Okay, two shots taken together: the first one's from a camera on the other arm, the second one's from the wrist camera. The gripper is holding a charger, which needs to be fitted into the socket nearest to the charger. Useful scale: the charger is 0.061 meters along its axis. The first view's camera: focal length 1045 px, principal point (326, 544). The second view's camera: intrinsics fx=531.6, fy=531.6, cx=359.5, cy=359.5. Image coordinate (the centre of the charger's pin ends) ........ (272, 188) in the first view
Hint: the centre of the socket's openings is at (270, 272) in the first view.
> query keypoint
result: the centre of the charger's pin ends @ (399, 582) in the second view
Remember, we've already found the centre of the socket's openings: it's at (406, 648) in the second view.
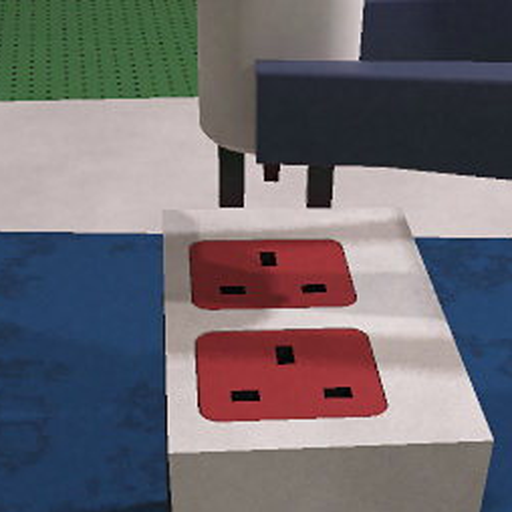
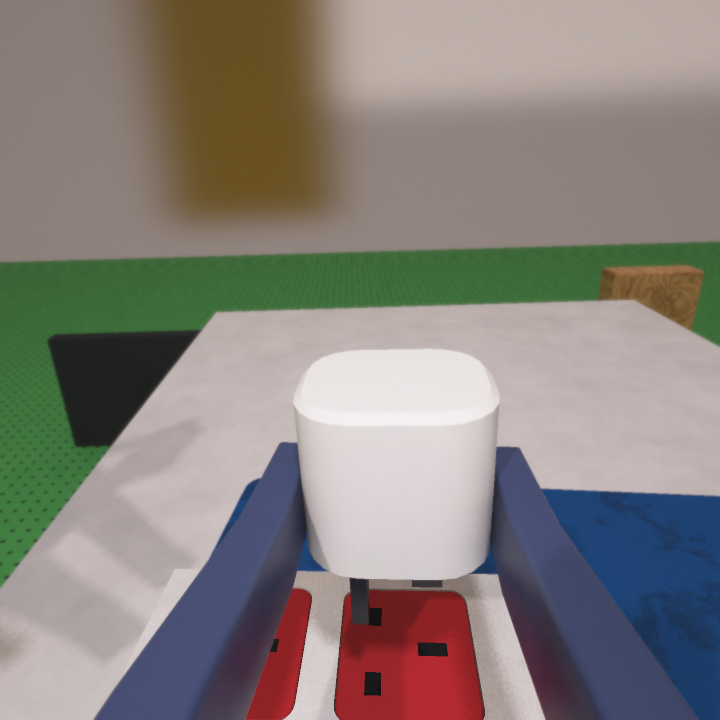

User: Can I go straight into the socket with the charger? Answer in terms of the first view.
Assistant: No. Shift the charger 2.2 mm away from the camera. Then slide it straight in.
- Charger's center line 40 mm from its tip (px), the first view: (277, 24)
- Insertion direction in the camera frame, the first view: [-0.05, 0.73, 0.68]
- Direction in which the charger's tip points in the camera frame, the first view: [-0.06, 0.72, 0.69]
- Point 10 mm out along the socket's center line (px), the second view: (406, 623)
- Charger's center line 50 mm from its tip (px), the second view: (395, 421)
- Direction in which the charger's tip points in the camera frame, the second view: [0.04, 0.92, 0.39]
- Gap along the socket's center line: 25.0 mm
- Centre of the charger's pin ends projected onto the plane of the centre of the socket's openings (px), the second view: (398, 648)
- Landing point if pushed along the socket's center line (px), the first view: (271, 276)
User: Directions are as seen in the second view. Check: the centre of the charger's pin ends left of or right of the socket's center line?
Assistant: Left
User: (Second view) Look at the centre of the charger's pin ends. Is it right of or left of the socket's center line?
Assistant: Left
